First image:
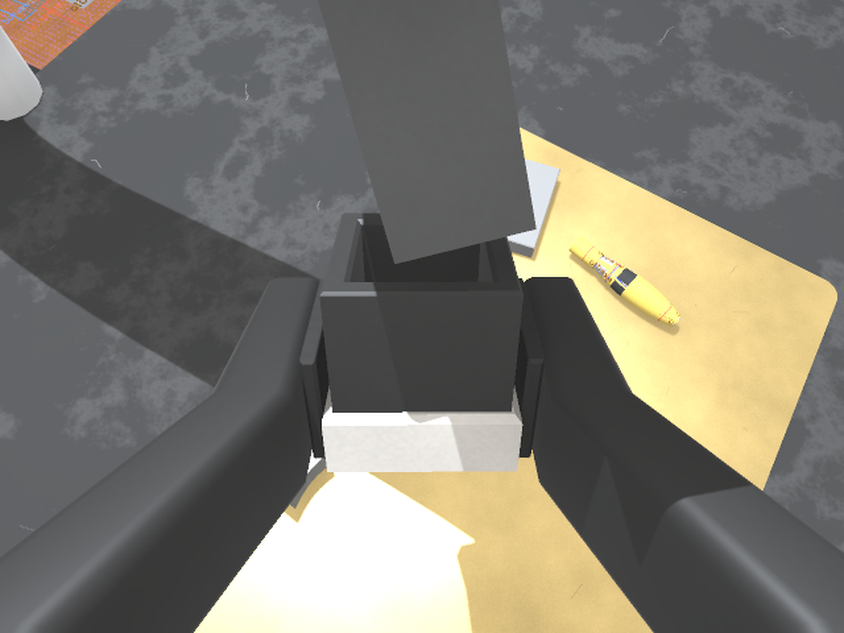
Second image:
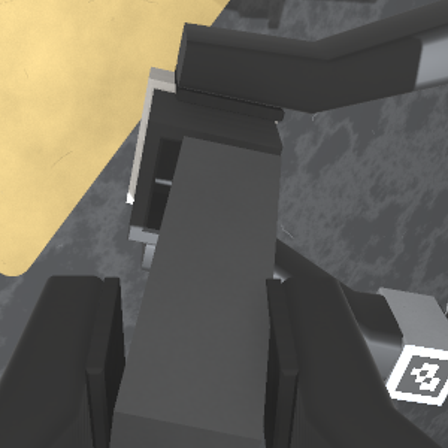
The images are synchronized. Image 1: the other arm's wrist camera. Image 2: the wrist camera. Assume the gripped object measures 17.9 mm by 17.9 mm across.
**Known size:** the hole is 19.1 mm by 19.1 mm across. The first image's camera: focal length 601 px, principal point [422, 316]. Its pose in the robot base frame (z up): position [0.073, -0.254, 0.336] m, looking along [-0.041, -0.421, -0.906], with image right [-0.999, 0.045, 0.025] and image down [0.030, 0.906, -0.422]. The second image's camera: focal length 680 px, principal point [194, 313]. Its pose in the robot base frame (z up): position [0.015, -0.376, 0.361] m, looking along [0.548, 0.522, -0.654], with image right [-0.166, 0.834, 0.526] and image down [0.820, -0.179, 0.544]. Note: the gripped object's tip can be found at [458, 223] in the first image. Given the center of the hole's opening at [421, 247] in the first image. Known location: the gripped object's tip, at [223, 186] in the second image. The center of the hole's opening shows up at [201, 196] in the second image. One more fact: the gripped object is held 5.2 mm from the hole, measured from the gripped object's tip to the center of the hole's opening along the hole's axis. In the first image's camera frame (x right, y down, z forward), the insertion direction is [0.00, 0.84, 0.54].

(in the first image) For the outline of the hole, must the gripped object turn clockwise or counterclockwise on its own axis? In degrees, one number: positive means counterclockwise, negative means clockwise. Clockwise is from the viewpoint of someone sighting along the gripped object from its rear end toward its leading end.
-3

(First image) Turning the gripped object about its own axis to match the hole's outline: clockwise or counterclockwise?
clockwise

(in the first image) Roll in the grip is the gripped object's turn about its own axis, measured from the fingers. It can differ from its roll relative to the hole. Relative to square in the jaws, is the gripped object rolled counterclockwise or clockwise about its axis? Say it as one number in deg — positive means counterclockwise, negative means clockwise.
-8

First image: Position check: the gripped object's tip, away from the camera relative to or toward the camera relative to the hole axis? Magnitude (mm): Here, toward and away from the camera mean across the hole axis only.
toward, 3 mm

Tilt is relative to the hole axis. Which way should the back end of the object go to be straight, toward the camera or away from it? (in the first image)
Toward the camera, by 4°.

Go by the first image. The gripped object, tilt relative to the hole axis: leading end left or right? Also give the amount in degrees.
right, 14°

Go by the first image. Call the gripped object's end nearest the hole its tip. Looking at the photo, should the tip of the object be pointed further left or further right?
It should be pointed further left.
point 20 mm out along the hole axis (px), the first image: [420, 105]
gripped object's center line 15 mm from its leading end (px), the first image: [432, 111]
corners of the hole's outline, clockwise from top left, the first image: [361, 220], [481, 220], [493, 279], [349, 279]
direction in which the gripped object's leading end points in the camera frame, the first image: [0.24, 0.86, 0.46]
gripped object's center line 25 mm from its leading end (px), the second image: [208, 276]
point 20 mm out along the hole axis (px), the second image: [202, 243]
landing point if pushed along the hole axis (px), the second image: [222, 175]
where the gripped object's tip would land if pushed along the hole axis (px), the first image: [457, 257]
